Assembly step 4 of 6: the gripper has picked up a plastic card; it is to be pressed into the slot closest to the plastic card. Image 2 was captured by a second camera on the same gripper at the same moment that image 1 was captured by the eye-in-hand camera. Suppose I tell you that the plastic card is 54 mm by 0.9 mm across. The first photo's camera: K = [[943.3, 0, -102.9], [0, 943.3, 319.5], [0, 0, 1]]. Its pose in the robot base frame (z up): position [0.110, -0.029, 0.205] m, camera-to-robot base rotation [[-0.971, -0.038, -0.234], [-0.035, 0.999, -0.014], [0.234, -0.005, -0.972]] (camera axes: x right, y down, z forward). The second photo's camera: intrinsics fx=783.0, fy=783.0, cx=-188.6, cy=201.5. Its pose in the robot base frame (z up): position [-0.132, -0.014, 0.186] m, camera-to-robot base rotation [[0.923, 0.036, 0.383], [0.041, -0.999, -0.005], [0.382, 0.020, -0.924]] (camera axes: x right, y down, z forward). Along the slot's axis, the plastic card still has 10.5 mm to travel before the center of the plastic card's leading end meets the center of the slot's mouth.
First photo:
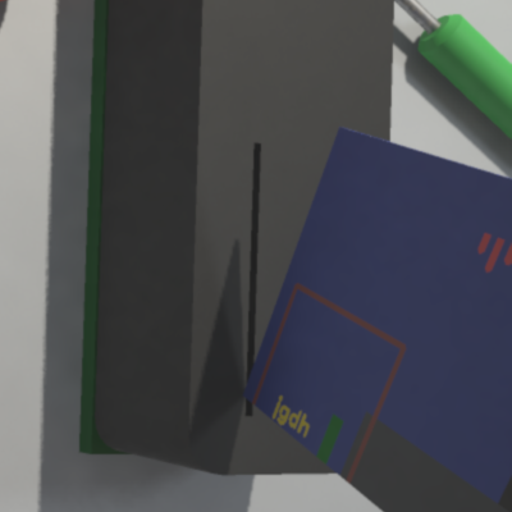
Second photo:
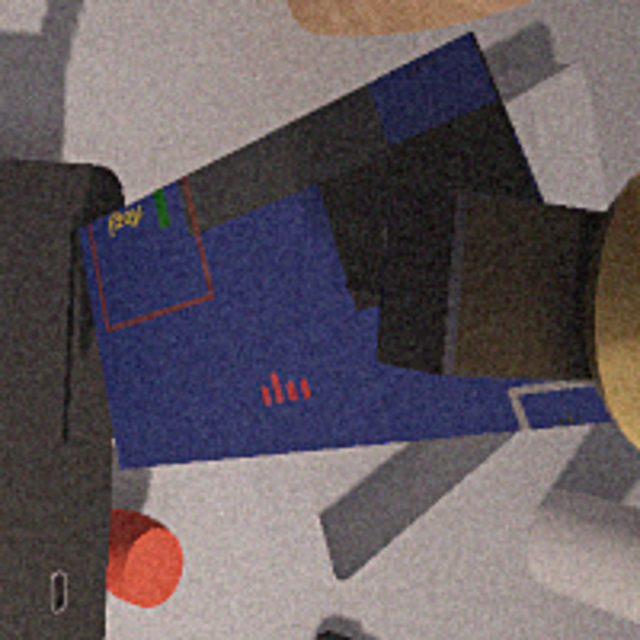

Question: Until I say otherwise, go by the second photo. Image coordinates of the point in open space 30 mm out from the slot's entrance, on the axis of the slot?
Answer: (163, 352)
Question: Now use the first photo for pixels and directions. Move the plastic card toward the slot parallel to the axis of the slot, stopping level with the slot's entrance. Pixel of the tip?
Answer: (253, 270)
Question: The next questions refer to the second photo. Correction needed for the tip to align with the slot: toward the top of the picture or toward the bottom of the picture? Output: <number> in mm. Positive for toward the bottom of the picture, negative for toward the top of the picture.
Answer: -2
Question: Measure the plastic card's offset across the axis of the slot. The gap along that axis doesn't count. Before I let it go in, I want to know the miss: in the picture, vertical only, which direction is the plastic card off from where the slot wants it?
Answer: Down
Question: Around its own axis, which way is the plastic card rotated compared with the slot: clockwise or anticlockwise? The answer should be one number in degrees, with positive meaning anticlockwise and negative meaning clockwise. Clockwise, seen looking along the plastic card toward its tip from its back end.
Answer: -3
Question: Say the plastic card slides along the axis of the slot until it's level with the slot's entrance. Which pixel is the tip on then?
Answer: (70, 334)
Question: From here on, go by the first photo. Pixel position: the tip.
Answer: (290, 267)
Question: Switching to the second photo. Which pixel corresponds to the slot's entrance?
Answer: (70, 327)
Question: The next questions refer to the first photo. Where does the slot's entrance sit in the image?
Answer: (253, 279)
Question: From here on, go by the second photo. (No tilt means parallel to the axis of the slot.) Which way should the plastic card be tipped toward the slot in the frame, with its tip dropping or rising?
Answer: rising
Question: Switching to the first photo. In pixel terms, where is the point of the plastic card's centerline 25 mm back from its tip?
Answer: (378, 317)
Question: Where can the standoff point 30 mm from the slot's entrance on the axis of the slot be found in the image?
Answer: (371, 271)
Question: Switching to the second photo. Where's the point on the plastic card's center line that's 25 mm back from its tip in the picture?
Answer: (184, 316)
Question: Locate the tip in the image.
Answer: (99, 343)
